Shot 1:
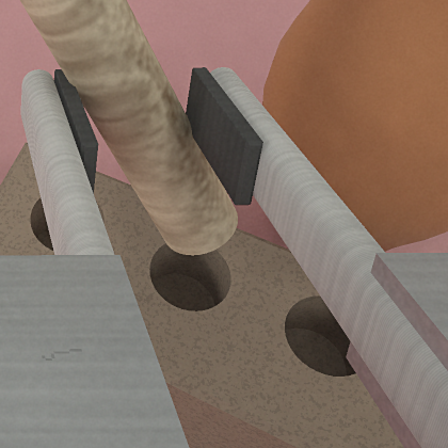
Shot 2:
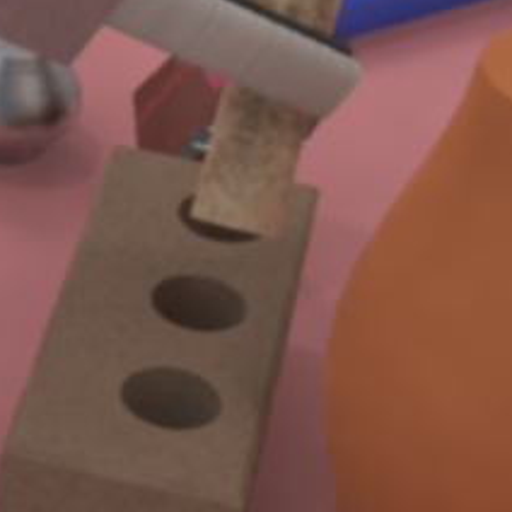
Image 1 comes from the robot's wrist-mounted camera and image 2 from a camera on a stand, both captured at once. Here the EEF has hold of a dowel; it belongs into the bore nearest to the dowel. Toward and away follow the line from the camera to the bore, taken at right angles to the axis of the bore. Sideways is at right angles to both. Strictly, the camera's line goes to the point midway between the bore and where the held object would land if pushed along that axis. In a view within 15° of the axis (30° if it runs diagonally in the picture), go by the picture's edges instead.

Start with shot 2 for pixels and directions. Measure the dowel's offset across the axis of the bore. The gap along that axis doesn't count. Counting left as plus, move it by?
3.1 mm

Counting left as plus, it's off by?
-3.1 mm

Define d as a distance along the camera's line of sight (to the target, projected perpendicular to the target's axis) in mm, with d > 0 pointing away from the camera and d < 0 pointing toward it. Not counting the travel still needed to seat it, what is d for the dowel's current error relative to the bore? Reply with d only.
1.3

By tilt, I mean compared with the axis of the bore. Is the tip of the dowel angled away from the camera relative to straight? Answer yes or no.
no

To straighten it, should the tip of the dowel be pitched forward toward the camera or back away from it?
The tip should be pitched back away from the camera.

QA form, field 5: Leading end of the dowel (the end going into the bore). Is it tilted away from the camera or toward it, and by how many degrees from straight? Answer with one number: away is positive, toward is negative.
-30.2°

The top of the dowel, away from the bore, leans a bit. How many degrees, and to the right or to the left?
3.5° to the right
